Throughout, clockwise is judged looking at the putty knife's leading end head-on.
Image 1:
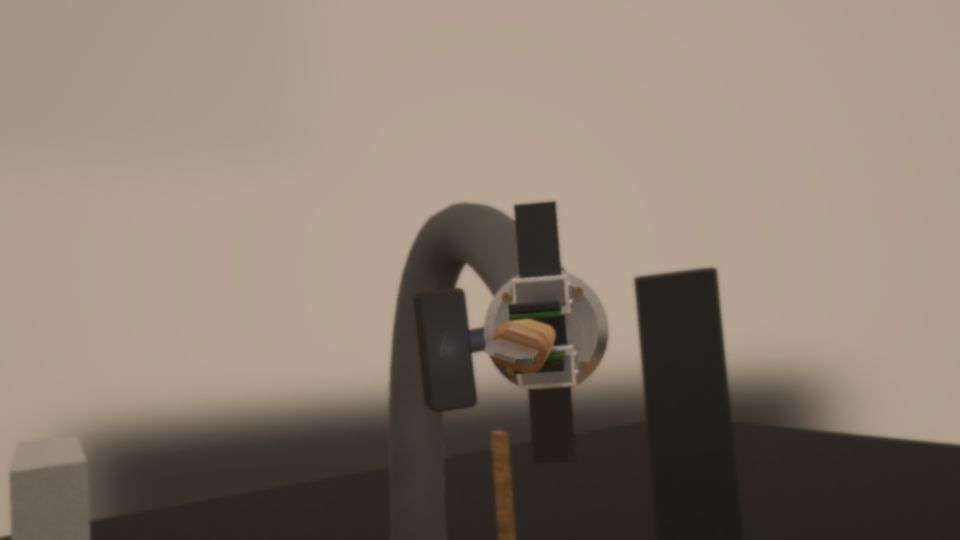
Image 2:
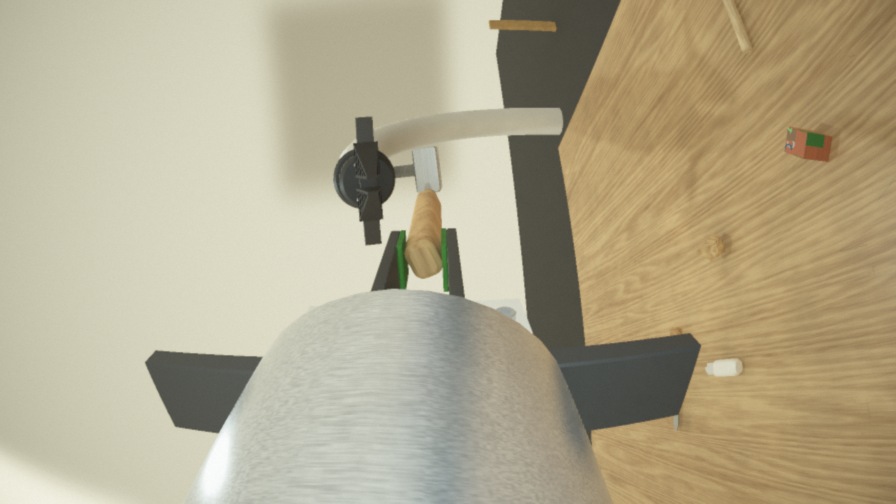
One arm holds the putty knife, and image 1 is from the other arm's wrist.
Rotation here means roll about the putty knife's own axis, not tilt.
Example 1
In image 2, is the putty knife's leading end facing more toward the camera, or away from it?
away
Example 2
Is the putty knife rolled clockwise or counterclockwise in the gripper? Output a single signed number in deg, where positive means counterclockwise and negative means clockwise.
-22
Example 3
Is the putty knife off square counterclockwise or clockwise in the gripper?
clockwise
